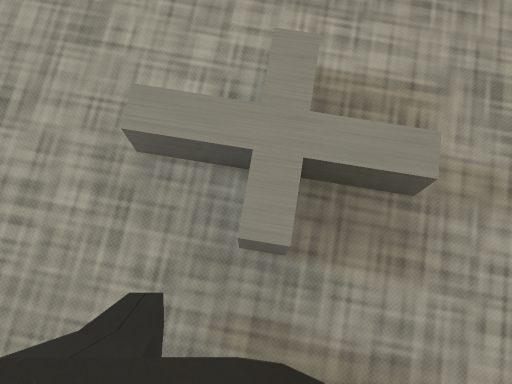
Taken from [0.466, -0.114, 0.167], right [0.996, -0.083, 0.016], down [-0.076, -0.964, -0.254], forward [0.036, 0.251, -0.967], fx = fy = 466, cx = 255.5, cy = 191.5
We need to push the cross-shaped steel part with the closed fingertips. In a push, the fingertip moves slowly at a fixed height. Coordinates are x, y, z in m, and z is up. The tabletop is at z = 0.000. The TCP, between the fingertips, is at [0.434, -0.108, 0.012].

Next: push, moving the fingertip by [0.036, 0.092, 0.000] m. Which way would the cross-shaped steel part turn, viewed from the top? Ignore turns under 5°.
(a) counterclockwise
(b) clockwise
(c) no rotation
b

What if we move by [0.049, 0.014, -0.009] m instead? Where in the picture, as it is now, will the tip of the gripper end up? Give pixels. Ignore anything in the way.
[291, 253]

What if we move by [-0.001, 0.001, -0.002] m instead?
[144, 302]

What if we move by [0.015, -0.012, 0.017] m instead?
[190, 344]
